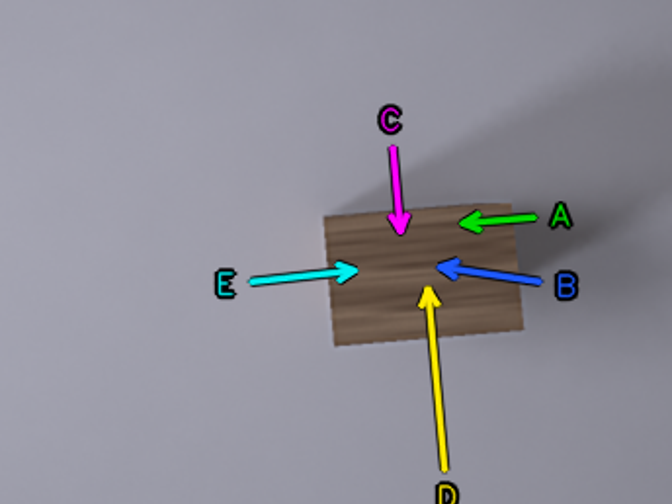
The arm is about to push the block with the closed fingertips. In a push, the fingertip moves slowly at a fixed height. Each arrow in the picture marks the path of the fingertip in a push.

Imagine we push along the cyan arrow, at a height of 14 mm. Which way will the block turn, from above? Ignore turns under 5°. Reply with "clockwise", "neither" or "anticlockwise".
neither

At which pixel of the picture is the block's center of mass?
(410, 265)

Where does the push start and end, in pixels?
From (252, 281) to (354, 270)
